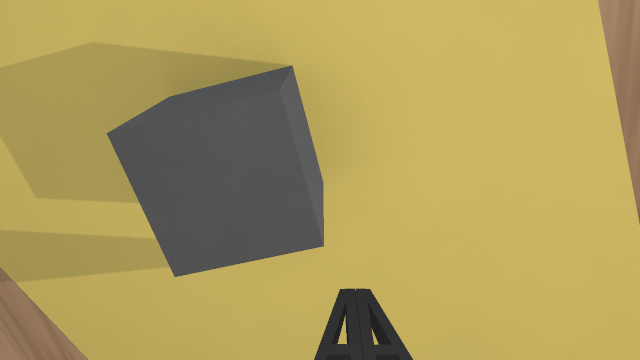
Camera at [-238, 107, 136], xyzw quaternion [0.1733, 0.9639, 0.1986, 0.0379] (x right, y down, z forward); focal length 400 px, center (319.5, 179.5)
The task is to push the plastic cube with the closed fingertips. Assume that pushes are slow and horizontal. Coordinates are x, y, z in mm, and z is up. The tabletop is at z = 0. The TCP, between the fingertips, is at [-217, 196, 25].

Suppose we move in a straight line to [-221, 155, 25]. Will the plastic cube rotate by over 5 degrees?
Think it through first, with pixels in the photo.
The push goes from [354, 294] to [324, 188].
In the photo, it goes mostly up.
The center of mass is at [238, 163]. Projected to the push's height, it's at [235, 167].
The push's line passes right of the center of mass.
Pushing up, right of the center of mass, turns it counterclockwise.
Answer: Yes

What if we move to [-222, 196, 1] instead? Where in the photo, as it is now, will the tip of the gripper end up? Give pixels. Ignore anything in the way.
[360, 250]
